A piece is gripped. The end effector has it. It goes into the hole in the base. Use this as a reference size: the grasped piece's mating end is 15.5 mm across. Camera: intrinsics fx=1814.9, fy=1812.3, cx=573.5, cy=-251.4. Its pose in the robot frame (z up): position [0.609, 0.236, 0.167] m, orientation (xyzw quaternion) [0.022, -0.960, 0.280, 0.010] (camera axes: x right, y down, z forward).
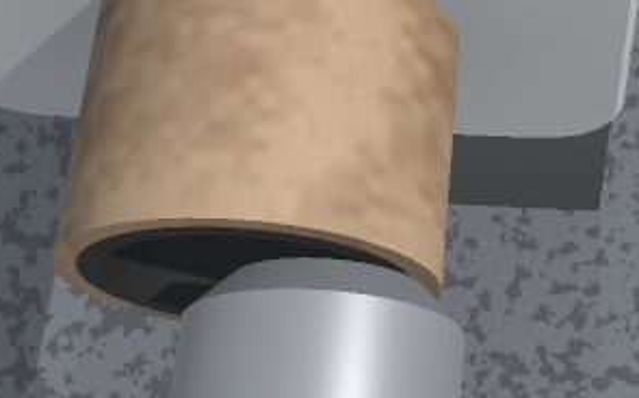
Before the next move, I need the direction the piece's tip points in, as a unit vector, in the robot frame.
[0.00, -1.00, 0.00]
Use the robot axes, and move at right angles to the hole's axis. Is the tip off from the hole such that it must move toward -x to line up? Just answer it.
No
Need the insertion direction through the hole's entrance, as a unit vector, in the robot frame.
[0.00, -1.00, 0.00]
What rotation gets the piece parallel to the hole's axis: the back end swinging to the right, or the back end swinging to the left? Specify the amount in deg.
0°
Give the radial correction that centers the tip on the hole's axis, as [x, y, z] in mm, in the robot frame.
[4.5, 0.0, 0.2]
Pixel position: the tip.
(328, 287)
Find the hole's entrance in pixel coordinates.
(248, 279)
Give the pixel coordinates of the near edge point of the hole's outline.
(250, 236)
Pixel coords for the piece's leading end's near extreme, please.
(333, 259)
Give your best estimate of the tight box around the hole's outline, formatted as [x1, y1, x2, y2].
[100, 234, 393, 319]
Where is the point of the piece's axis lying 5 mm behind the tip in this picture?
(318, 379)
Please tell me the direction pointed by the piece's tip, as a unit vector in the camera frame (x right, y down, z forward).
[0.04, -0.84, 0.54]
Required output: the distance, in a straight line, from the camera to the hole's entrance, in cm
10.7 cm
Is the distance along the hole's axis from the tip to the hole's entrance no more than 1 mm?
Yes
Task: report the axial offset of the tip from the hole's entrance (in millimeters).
0.2 mm
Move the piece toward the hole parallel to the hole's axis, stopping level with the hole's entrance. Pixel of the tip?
(328, 284)
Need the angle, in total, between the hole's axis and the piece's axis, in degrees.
0°
